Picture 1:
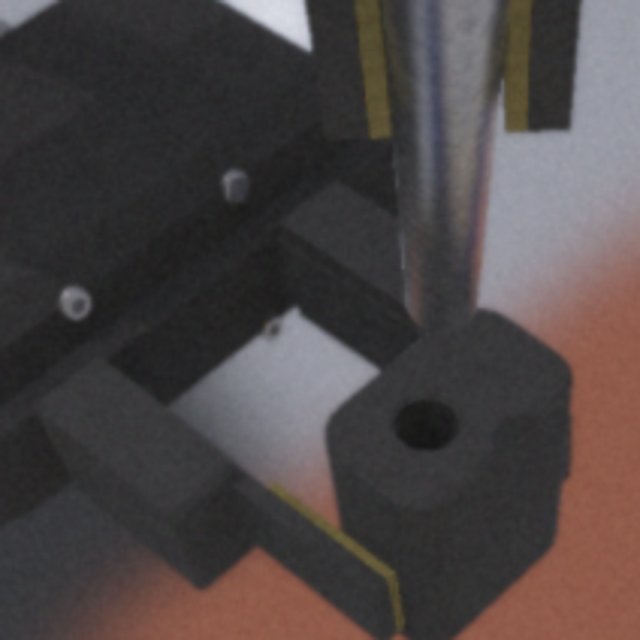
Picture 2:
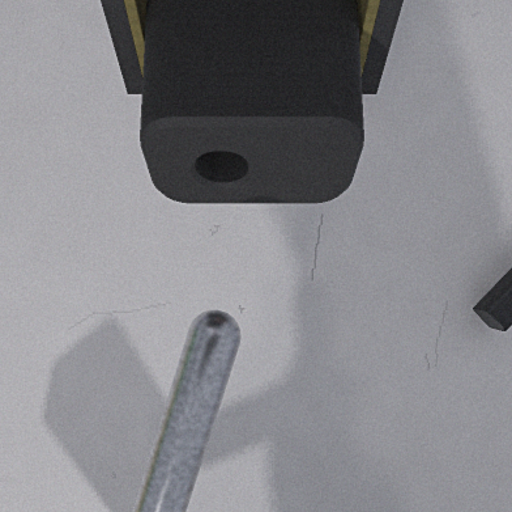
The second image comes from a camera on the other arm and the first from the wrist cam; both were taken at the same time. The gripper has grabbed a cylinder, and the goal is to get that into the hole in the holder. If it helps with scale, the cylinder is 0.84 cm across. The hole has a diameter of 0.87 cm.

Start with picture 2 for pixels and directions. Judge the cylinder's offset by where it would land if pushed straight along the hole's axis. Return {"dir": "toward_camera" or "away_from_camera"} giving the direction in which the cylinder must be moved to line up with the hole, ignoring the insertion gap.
{"dir": "toward_camera"}

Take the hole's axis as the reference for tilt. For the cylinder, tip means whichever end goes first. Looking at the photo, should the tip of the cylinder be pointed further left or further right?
It should be pointed further left.

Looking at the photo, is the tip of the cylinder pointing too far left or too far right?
It's pointing too far right.

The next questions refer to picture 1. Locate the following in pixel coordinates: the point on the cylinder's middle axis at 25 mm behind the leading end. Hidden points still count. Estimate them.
(442, 219)

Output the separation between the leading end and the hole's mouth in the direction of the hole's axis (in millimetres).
22.2

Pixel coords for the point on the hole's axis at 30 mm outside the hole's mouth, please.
(415, 237)

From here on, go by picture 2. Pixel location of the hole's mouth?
(221, 171)

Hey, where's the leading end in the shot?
(222, 311)

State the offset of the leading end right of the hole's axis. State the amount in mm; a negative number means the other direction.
+0.4

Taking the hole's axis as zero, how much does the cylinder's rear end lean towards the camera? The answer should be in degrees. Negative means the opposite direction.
-22

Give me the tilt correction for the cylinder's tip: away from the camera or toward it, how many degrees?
Away from the camera, 22°

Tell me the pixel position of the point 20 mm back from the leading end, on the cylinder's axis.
(185, 429)

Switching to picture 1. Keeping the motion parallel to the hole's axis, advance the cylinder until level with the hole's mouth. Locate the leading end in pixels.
(446, 435)

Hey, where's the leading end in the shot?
(441, 307)

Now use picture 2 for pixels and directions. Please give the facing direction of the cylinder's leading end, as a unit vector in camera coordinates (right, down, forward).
[0.31, -0.94, -0.14]

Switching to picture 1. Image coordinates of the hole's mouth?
(426, 421)

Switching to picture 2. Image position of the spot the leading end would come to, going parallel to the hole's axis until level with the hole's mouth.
(223, 183)

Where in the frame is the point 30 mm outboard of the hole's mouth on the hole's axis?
(219, 353)
